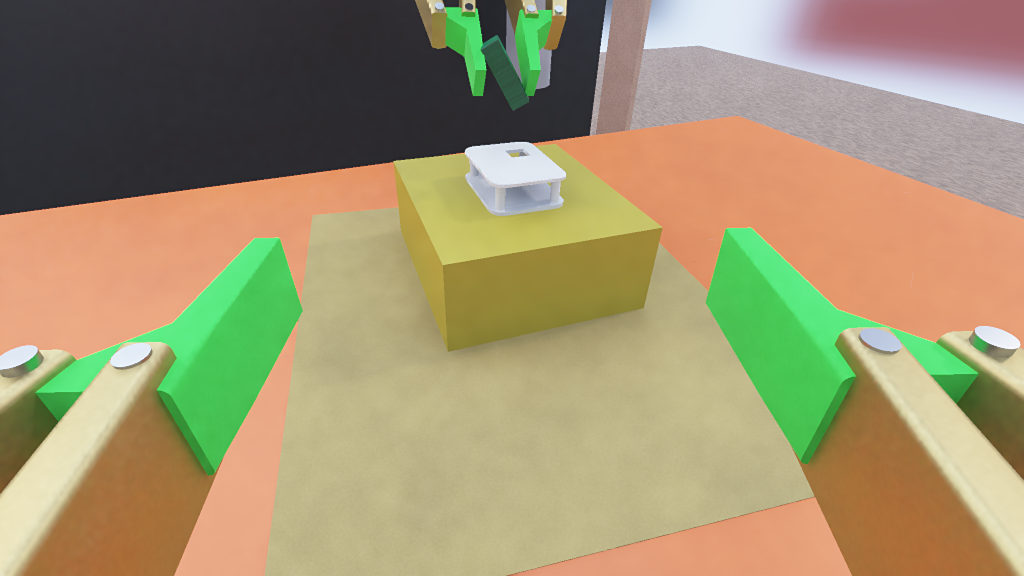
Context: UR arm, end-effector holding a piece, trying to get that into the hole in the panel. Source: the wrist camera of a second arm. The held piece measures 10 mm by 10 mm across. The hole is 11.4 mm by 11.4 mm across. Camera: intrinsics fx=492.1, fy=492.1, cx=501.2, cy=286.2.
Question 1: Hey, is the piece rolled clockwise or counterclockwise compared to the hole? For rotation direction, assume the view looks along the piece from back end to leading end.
Clockwise
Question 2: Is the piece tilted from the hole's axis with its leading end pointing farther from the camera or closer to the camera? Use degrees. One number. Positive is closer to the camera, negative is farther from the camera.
-5
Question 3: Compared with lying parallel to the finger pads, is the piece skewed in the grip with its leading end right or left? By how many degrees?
31° right
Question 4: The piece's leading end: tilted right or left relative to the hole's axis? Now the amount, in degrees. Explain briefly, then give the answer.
Leading end at (520, 103)
30 mm back along its center line: (493, 50)
If it were straight, that would be at (523, 41)
The difference has a component of 29.5 px left
At about 1.99 px/mm, that's 29.5 / 1.99 = 14.8 mm
Its back end leans asin(14.8 / 30) = 30° that way, so its leading end points right
Answer: 30° right
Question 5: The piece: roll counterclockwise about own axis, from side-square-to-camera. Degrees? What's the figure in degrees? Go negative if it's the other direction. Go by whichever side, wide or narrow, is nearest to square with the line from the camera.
-5
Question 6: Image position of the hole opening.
(517, 153)
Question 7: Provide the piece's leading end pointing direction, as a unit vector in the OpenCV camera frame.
[0.48, 0.68, 0.55]
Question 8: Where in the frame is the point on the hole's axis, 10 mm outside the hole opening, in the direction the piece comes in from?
(518, 135)
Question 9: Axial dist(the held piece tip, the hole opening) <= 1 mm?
No
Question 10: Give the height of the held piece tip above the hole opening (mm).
27.2
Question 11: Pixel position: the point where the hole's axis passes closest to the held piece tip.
(519, 103)
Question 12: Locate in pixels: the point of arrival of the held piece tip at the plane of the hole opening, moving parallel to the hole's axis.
(518, 152)
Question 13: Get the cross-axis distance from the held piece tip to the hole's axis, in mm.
0.5
